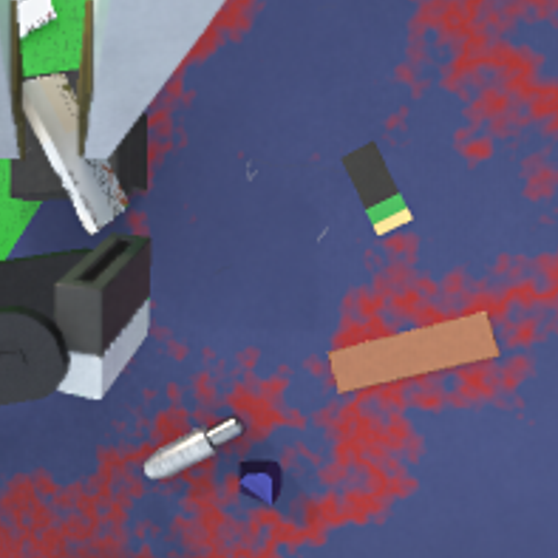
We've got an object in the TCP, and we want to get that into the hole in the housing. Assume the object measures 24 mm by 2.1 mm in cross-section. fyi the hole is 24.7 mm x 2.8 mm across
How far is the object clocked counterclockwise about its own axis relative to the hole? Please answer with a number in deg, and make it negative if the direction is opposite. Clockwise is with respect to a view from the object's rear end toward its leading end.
4

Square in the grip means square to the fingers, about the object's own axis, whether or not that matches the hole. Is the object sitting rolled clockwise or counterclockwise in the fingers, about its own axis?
clockwise

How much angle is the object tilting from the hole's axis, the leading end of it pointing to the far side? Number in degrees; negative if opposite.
-13

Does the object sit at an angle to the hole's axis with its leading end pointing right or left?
right

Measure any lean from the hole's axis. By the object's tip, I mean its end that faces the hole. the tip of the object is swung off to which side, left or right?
right

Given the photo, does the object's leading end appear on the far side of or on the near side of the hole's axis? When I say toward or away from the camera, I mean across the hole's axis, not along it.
far side

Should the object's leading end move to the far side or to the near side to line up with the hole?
near side
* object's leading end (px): (110, 219)
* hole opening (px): (107, 258)
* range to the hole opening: 14.6 cm
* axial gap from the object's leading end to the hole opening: 4 mm
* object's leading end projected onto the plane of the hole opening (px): (110, 236)
